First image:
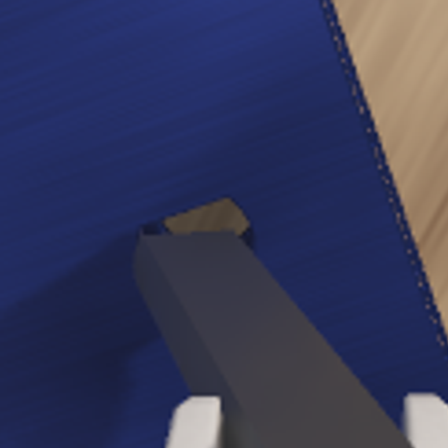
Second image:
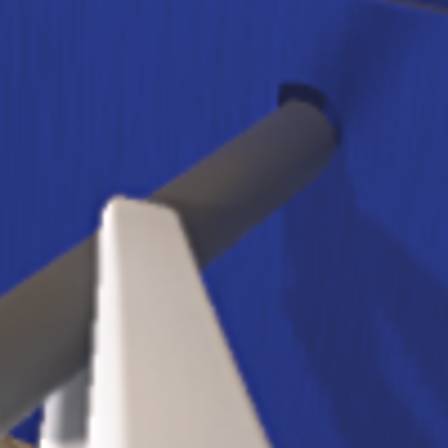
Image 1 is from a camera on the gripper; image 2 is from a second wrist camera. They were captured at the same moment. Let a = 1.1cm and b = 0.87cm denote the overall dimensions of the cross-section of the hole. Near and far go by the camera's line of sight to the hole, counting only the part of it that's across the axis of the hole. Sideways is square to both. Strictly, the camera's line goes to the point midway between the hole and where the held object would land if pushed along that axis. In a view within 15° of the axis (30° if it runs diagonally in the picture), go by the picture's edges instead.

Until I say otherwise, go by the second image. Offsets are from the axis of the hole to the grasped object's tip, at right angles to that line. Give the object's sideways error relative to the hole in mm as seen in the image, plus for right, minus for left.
+1.0 mm
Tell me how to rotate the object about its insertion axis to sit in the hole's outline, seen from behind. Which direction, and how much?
Counterclockwise, 19 degrees
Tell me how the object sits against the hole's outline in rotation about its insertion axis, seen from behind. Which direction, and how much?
Clockwise, 19 degrees
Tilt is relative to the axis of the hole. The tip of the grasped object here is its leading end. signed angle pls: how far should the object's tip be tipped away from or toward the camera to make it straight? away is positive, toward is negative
-12°
